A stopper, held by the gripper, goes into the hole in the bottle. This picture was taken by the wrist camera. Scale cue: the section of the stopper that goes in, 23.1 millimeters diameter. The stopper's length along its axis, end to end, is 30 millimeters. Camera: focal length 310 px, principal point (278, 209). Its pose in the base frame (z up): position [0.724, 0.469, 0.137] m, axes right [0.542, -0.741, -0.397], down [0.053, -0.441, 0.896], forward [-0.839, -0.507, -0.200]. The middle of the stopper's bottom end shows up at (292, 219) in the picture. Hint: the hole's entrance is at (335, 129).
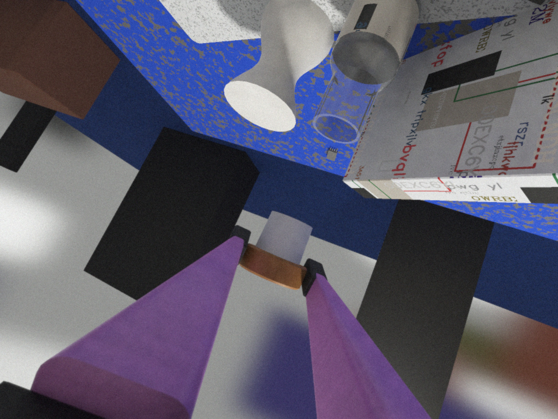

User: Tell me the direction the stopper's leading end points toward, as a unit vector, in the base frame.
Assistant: [0.07, 0.06, -1.00]
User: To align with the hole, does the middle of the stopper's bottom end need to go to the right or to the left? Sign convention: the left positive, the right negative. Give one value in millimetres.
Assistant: -2.3
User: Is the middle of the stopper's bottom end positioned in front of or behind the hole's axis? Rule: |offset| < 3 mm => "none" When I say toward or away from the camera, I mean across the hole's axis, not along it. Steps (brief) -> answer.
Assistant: Leading end at (292, 219), hole at (335, 129)
Gap along the axis ≈ 56.2 mm
Pushed straight in, it lands at (333, 124)
Its miss has a component of 3.9 px toward the viewer
Scale that way ≈ 0.94 px/mm
Offset = 3.9 / 0.94 = 4.1 mm
Final answer: in front
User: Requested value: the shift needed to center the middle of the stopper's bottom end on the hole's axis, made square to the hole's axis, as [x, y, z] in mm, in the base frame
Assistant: [-2.1, -4.3, 0.0]
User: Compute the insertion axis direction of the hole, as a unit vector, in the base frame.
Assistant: [0.00, 0.00, -1.00]
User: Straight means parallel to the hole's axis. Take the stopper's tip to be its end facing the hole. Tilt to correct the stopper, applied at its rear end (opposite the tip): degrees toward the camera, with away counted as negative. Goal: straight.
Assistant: 5°
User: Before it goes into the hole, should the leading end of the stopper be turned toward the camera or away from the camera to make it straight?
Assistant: away
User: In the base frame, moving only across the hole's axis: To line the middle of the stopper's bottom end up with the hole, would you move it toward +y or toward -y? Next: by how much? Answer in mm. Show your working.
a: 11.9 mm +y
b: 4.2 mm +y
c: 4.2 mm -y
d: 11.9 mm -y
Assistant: Move to the right ≈ 2.3 mm, along [0.57, -0.82, 0.00]
Move away from the viewer ≈ 4.1 mm, along [-0.82, -0.57, 0.00]
y: 2.3 × -0.82 + 4.1 × -0.57 = -4.2 mm
Final answer: c
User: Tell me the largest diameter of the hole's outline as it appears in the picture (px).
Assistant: 44 px
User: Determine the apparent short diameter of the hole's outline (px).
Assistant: 22 px
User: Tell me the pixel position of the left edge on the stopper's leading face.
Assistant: (271, 211)
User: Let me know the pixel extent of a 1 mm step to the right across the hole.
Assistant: 1.8
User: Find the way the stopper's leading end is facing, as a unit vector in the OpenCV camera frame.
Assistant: [0.39, -0.91, 0.11]
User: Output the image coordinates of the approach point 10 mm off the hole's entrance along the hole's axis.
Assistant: (328, 145)
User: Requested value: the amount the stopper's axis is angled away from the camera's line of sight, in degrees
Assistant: 85°
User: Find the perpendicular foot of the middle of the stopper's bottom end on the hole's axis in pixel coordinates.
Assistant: (295, 223)
